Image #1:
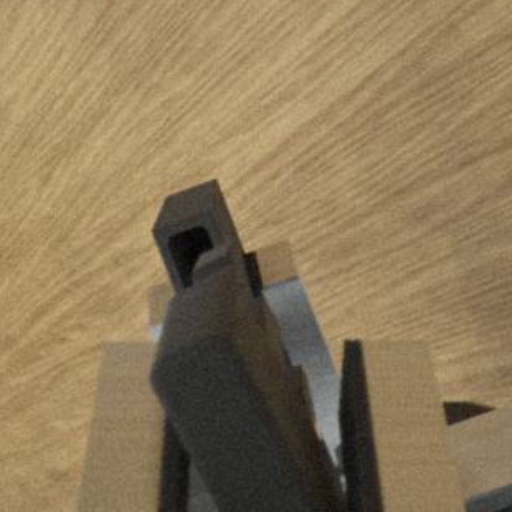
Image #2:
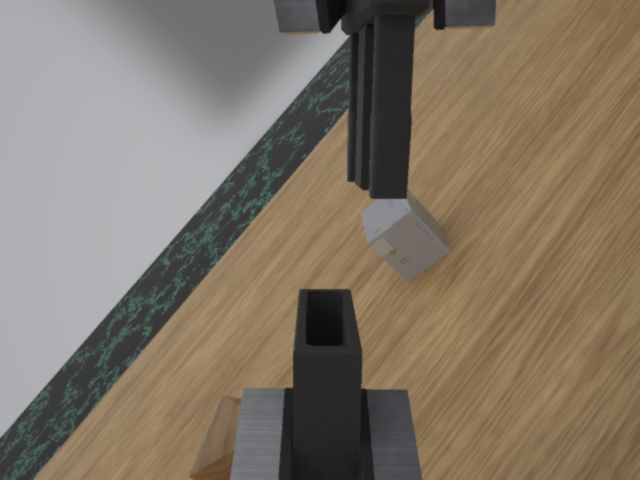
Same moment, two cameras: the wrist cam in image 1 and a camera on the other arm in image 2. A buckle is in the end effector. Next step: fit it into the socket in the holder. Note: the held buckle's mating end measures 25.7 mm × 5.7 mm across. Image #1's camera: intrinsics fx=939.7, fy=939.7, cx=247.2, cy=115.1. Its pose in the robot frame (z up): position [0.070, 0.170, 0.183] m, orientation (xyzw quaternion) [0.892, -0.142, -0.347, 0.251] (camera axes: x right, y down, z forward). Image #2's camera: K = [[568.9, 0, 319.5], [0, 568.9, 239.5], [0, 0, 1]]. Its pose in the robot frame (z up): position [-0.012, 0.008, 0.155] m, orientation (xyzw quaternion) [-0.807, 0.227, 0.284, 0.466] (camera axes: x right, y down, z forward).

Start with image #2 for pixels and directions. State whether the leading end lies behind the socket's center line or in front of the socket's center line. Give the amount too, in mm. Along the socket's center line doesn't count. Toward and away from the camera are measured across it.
behind, 3.3 mm
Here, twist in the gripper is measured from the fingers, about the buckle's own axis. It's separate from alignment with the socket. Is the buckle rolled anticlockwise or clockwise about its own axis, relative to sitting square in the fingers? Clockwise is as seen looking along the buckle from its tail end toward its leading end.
anticlockwise
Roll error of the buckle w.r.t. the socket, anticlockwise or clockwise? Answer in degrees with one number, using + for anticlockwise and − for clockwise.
7
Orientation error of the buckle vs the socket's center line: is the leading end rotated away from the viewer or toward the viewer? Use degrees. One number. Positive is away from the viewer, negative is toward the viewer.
0
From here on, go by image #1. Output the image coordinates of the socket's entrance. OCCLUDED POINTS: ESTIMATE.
(213, 305)
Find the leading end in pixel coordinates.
(254, 317)
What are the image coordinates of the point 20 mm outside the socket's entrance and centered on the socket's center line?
(209, 349)
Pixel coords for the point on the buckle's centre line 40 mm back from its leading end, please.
(257, 449)
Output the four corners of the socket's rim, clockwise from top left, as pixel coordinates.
(164, 237), (204, 223), (262, 372), (222, 386)
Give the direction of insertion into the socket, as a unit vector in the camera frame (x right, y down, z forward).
[0.00, -0.11, 0.99]
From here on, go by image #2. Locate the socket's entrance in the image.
(326, 314)
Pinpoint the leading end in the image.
(373, 188)
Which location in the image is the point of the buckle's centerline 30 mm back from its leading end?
(379, 4)
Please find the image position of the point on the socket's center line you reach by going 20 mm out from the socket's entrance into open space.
(328, 203)
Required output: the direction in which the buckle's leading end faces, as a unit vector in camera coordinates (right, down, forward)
[-0.01, 0.97, 0.23]
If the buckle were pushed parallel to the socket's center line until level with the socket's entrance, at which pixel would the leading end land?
(369, 309)
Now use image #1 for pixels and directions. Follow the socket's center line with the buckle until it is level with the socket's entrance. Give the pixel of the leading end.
(252, 273)
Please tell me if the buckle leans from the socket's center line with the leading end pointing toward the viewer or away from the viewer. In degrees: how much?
0 deg
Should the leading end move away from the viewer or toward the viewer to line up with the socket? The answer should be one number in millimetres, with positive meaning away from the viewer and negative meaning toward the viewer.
5.7
